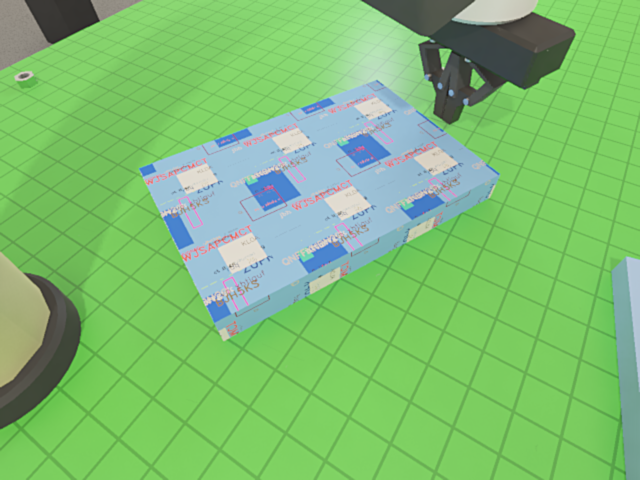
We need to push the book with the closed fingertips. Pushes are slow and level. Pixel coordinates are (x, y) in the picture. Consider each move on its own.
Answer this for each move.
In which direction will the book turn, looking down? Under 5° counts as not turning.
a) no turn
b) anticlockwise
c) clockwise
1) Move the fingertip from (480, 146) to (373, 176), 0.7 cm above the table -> a
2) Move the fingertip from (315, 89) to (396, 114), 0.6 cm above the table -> c
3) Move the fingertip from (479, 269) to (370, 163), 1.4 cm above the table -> b
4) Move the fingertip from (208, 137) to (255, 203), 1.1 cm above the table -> b
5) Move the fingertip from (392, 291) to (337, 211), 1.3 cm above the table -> a
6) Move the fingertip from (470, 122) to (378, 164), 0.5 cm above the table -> a
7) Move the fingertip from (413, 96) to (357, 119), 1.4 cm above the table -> b
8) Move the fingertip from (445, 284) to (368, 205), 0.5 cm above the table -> b
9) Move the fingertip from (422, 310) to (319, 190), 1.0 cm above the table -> a
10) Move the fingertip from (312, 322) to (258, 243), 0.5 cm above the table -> c
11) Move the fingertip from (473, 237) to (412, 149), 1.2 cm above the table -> b
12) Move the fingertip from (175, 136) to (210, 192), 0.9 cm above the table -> b
